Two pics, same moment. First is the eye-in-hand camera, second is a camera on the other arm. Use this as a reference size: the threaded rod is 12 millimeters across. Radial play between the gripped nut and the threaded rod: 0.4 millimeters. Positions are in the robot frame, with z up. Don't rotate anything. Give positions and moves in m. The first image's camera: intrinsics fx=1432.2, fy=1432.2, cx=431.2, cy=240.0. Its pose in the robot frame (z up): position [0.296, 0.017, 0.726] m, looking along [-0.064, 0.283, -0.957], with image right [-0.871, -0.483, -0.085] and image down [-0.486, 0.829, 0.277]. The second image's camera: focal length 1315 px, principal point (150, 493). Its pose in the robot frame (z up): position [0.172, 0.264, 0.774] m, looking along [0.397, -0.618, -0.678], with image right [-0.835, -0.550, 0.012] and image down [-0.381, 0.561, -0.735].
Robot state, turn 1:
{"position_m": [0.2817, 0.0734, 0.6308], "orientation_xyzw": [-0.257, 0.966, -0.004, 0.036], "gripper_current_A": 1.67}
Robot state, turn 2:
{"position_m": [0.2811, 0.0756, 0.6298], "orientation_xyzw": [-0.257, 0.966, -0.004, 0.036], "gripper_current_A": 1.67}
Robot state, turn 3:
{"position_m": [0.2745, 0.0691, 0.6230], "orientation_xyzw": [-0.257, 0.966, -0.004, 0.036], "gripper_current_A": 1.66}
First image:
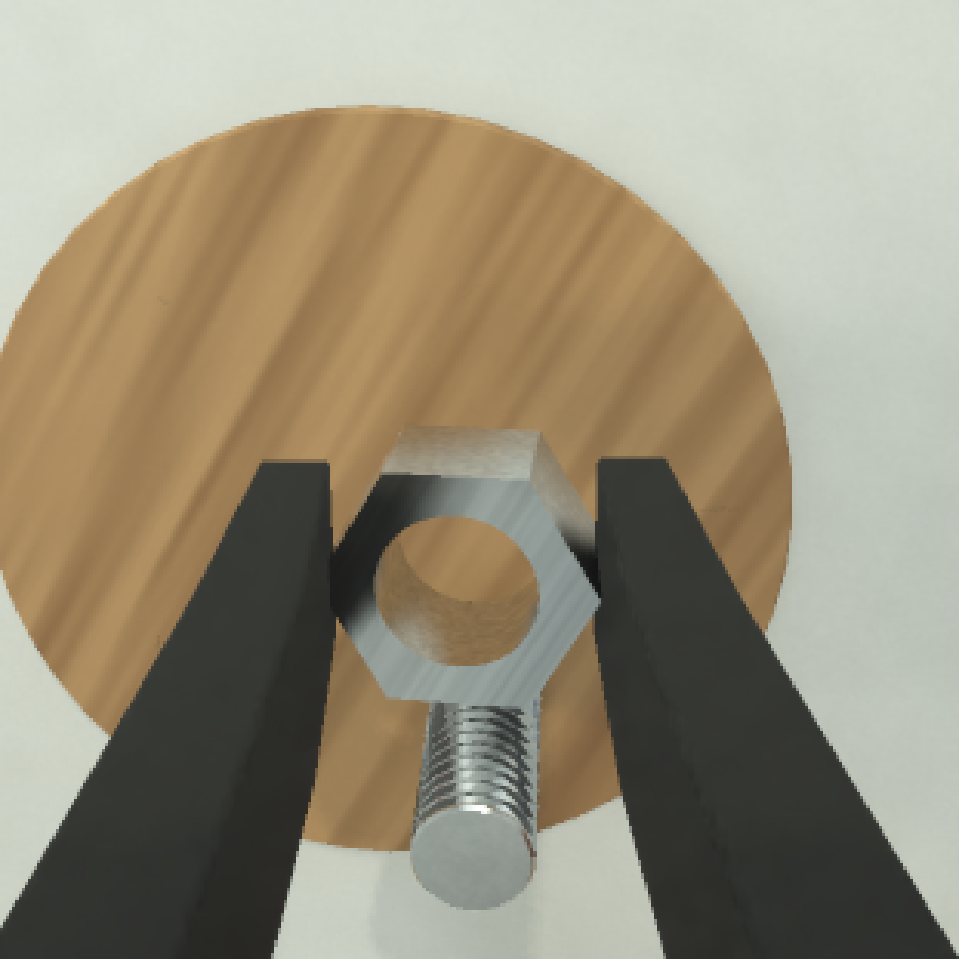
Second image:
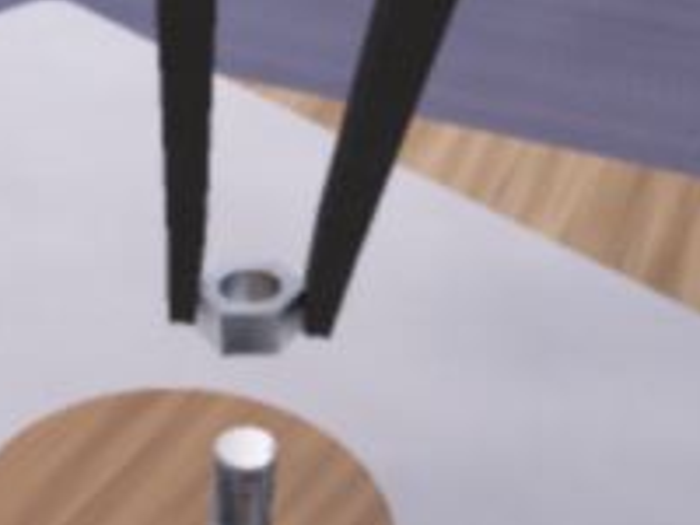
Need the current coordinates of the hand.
[0.2745, 0.0691, 0.6230]

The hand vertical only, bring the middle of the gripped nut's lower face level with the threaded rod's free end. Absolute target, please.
[0.2745, 0.0691, 0.6209]
